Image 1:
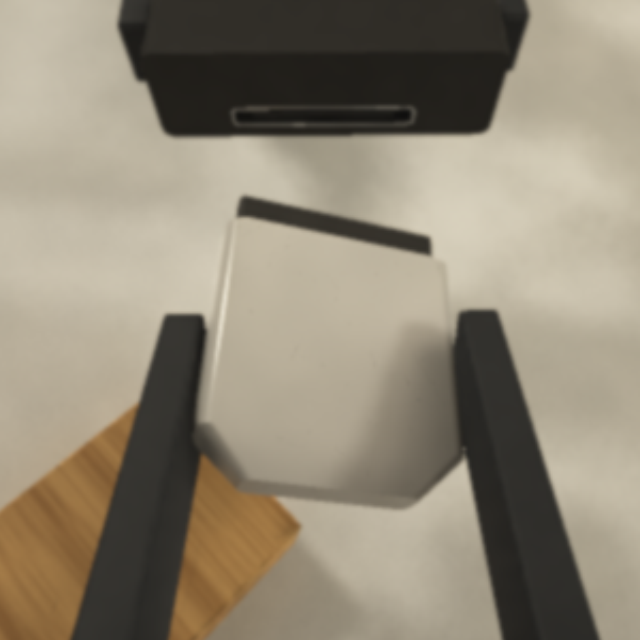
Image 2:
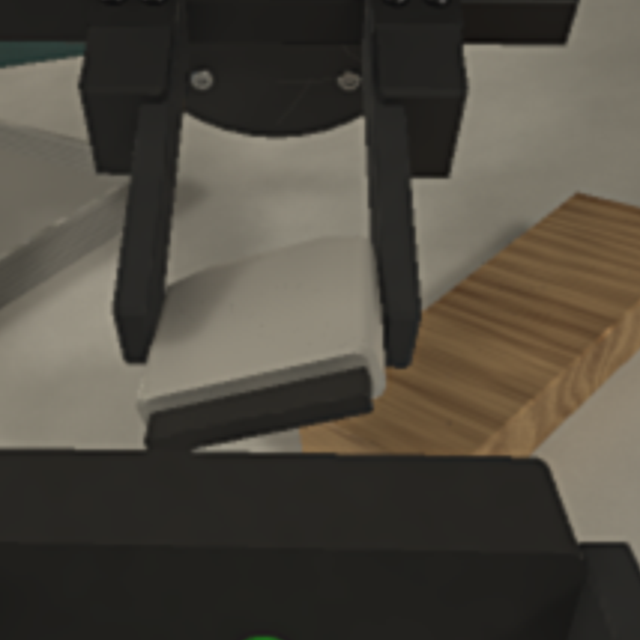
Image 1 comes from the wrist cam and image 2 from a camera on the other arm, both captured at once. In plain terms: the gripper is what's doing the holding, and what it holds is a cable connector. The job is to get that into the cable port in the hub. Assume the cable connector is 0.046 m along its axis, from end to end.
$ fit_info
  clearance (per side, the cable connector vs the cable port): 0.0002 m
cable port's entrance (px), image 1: [323, 116]
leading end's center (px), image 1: [337, 222]
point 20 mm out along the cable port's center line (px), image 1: [324, 201]
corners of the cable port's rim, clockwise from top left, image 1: [232, 109], [413, 107], [411, 123], [235, 124]
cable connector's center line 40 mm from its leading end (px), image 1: [330, 452]
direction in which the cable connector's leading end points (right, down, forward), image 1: [0.02, -0.81, 0.59]
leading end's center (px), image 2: [255, 427]
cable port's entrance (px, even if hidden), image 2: [266, 556]
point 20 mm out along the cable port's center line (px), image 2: [269, 458]
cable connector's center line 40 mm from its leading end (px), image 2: [270, 282]
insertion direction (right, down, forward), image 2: [-0.03, 0.59, -0.81]
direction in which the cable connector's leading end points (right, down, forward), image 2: [-0.07, 0.66, -0.75]
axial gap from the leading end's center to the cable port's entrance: 25.4 mm
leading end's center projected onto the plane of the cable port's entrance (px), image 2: [248, 546]
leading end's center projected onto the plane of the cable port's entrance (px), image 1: [335, 110]
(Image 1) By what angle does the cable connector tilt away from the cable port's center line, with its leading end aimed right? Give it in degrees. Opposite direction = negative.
2
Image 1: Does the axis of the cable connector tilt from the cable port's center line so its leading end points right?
yes
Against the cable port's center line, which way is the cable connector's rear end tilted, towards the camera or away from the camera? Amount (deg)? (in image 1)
towards, 5°
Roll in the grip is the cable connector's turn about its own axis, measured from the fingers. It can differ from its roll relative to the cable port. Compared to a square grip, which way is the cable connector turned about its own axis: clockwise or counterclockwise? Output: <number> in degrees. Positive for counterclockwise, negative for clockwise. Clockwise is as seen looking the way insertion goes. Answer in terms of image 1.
-18
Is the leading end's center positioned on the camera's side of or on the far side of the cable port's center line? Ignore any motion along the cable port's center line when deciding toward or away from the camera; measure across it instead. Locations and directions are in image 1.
camera's side
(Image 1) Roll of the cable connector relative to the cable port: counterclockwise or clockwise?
clockwise
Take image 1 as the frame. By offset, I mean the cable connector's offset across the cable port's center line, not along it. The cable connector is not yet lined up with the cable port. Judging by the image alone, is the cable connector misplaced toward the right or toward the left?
Toward the right
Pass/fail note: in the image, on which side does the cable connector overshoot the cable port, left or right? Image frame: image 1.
Right
